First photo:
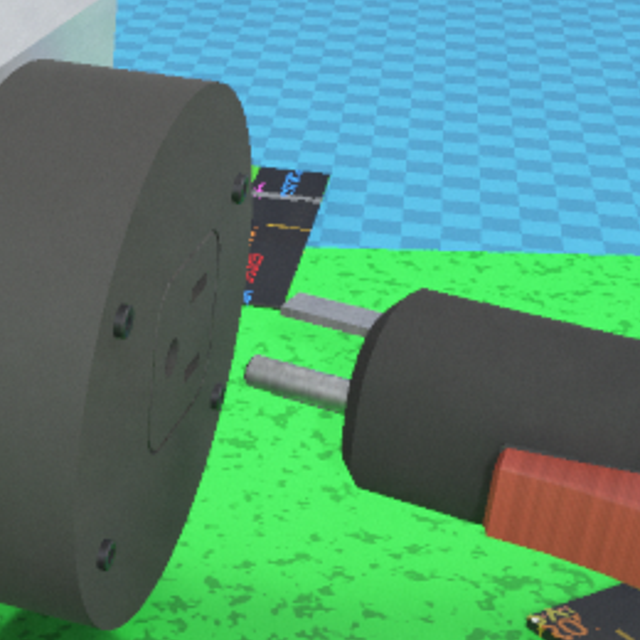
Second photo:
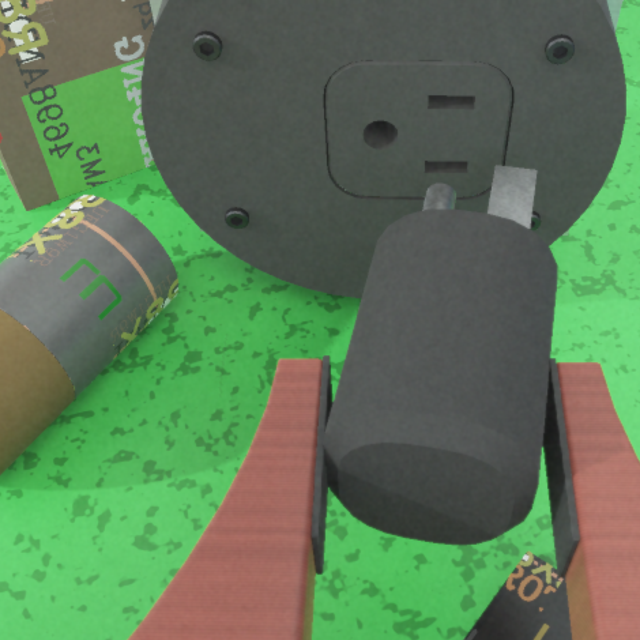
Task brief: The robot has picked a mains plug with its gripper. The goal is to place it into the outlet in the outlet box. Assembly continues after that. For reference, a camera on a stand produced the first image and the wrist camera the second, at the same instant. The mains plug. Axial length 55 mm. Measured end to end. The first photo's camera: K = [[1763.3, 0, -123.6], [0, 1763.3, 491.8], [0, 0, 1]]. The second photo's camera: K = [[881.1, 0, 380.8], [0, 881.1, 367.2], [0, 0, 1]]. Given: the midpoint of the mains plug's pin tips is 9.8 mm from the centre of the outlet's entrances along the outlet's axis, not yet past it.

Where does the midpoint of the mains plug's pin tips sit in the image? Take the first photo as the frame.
(267, 355)

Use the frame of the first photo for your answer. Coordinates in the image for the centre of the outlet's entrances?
(184, 341)

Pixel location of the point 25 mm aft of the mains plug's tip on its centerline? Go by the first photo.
(435, 400)

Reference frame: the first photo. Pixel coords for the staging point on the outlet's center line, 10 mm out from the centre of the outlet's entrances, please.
(253, 354)

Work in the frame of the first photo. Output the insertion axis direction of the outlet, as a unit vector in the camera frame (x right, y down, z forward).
[-0.90, -0.22, 0.38]

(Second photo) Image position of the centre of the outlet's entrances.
(417, 135)

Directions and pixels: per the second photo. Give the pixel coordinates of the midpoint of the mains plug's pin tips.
(478, 197)

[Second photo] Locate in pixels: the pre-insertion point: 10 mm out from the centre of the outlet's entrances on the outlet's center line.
(417, 176)

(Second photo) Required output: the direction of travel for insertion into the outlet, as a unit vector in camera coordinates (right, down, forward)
[0.01, -0.79, 0.61]

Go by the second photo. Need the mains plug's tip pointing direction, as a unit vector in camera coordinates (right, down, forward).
[0.19, -0.78, 0.60]

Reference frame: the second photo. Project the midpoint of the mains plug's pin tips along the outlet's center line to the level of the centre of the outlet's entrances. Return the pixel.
(475, 157)

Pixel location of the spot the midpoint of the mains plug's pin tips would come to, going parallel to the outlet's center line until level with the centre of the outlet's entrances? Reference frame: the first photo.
(202, 342)

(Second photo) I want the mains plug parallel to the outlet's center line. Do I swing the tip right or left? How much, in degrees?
10 deg left

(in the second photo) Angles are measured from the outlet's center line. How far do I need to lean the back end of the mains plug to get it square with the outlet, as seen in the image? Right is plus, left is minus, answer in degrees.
10°

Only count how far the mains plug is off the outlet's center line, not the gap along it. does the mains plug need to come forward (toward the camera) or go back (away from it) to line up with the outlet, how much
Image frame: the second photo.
forward, 5.2 mm

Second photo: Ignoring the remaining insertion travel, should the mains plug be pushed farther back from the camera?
No.

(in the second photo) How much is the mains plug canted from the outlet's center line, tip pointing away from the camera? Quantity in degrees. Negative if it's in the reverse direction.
1

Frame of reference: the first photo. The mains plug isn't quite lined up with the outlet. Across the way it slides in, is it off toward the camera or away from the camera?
away
